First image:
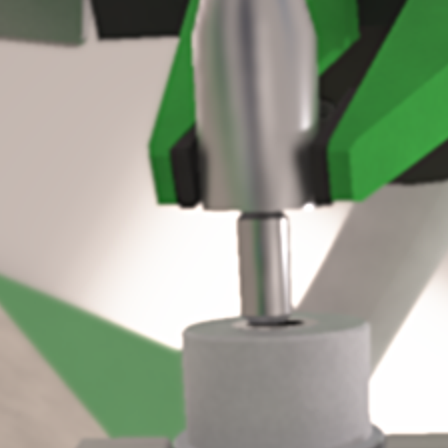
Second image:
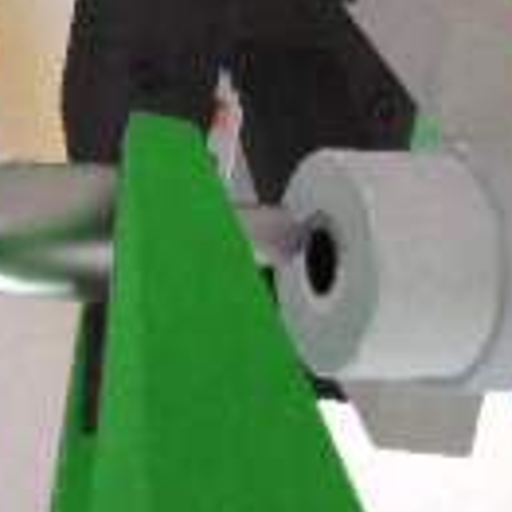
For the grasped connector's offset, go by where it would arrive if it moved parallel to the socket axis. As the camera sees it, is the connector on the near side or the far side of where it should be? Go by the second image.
the far side
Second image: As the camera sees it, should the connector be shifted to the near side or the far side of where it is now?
the near side
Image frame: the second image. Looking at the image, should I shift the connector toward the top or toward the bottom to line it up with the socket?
Shift it toward the bottom of the image.
